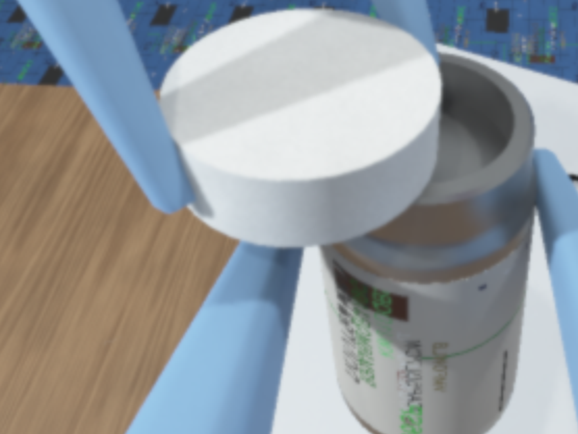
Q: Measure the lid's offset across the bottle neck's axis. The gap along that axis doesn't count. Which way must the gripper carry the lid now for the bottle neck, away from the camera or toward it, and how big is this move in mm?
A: Away from the camera, 7 mm.
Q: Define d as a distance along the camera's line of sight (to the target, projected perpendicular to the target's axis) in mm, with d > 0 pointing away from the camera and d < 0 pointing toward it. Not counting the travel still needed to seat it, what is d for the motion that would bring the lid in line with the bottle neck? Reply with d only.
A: 7
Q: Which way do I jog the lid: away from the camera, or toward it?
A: away
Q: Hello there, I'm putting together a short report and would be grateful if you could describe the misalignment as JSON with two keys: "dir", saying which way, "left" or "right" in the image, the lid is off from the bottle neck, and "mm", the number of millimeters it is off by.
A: {"dir": "left", "mm": 22}
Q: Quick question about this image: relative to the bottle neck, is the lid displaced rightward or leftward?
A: It's displaced leftward.
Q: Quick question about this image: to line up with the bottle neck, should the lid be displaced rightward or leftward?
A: It should be displaced rightward.
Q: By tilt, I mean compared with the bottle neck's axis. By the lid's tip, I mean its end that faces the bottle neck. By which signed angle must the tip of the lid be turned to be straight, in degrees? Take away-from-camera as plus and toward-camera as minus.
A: +2°
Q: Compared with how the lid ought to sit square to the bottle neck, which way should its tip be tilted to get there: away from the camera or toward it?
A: Away from the camera
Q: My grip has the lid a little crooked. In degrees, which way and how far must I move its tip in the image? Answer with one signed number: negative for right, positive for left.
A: -3°
